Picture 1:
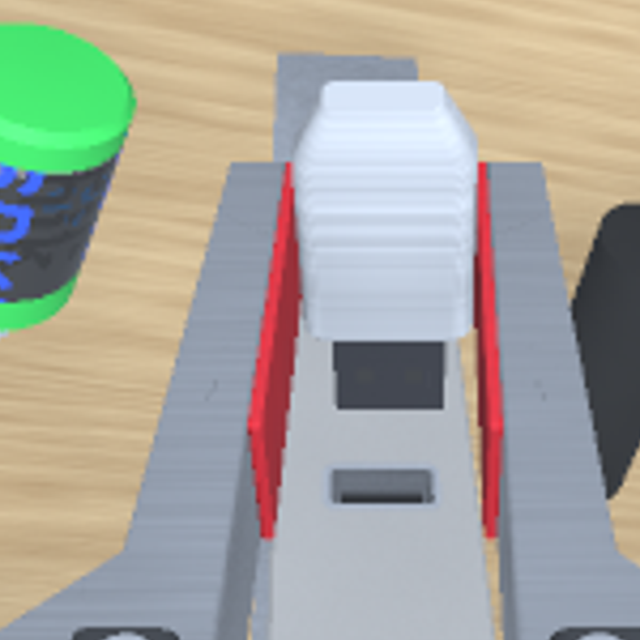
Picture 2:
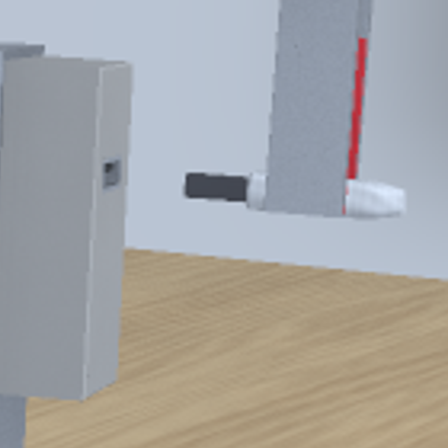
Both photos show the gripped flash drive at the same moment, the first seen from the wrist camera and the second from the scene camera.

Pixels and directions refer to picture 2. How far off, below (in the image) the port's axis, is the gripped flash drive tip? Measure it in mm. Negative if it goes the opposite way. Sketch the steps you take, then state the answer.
Tip at [188, 184], port at [111, 173]
Gap along the axis ≈ 15.0 mm
Pushed straight in, it lands at [111, 178]
Its miss has a component of 5.0 px toward the bottom of the picture
Scale that way ≈ 5.26 px/mm
Offset = 5.0 / 5.26 = 1.0 mm
Answer: +1.0
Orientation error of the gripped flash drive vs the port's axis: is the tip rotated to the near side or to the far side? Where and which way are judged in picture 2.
near side
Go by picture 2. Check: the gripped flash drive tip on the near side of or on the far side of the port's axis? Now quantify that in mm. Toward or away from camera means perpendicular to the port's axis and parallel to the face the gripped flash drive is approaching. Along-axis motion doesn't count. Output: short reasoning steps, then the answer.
Picture 2: tip at [188, 184], port at [111, 173]
Picture 1: tip at [390, 395], port at [382, 486]
Let g be the gap along the axis, d the offset away from picture 2's camera, and s the offset downward in picture 2
s ≈ 0.9 mm
In picture 2 it looks 14.6 mm out along the axis: 0.97 g + 0.25 d = 14.6
In picture 1 it looks -0.2 mm across the axis (right is positive): -1.0 d - 0.04 s = -0.2
Solving: g = 15.0 mm, d = 0.2 mm
Answer: far side, 0.2 mm
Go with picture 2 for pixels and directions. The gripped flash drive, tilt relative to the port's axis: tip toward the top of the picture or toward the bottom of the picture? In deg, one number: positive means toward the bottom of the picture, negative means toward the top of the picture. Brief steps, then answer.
Tip at [188, 184]
30 mm back along its center line: [346, 198]
If it were straight, that would be at [344, 196]
The difference has a component of 1.3 px toward the bottom of the picture
At about 5.29 px/mm, that's 1.3 / 5.29 = 0.2 mm
Its tail end leans asin(0.2 / 30) = 0° that way
Answer: 0
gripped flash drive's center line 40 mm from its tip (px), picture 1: [383, 103]
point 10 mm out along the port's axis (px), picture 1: [388, 431]
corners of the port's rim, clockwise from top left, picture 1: [330, 470], [431, 470], [434, 503], [330, 503]
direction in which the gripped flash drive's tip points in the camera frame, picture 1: [0.00, 0.81, 0.59]
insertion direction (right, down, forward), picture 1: [-0.09, 0.80, 0.60]
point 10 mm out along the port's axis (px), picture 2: [163, 177]
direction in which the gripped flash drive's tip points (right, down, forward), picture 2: [-1.00, -0.08, 0.00]
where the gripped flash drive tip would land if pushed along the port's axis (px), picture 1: [381, 479]
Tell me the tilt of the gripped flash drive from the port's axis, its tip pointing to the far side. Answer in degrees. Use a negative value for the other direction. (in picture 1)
0
